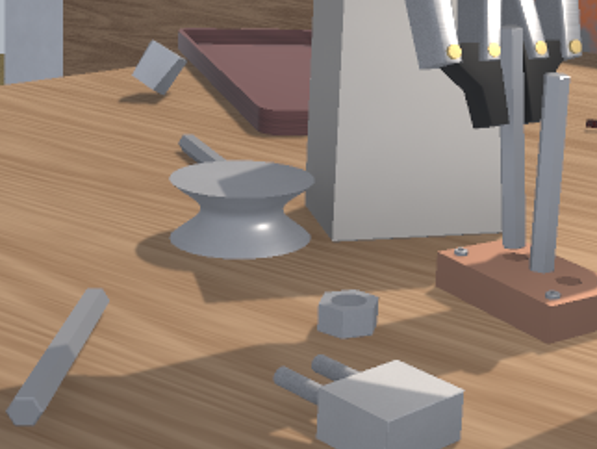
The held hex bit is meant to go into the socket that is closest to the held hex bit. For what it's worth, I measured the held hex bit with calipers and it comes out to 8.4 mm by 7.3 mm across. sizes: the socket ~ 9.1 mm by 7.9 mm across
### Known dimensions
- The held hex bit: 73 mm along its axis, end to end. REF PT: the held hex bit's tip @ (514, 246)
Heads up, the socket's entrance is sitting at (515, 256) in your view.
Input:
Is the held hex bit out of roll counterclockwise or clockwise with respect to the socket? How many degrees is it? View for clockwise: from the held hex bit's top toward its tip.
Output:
Hard to tell from this view: somewhere between 9° clockwise and 26° counterclockwise. A closer look or another angle would help.
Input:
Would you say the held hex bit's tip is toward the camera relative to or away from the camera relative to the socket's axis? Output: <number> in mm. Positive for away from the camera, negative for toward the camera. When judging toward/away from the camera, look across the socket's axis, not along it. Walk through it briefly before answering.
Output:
Tip at (514, 246), socket at (515, 256)
Gap along the axis ≈ 2.7 mm
Pushed straight in, it lands at (513, 253)
Its miss has a component of 2.8 px away from the camera
Scale that way ≈ 0.97 px/mm
Offset = 2.8 / 0.97 = 2.9 mm
Answer: 2.9
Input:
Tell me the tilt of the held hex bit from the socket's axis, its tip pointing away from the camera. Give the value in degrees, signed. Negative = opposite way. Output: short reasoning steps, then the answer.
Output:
If it were straight, the held hex bit would be seen about 72° from end-on
It's seen about 70° from end-on
Its top leans 72 - 70 = 2° toward the camera, so its tip points away from the camera
Answer: 2
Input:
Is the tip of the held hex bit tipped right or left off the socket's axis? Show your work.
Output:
Tip at (514, 246)
50 mm back along its center line: (511, 98)
If it were straight, that would be at (525, 97)
The difference has a component of 14.0 px left
At about 3.12 px/mm, that's 14.0 / 3.12 = 4.5 mm
Its top leans asin(4.5 / 50) = 5° that way, so its tip points right
Answer: Right
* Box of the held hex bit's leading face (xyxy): [504, 242, 524, 249]
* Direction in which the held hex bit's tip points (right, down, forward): [0.00, 0.97, 0.23]
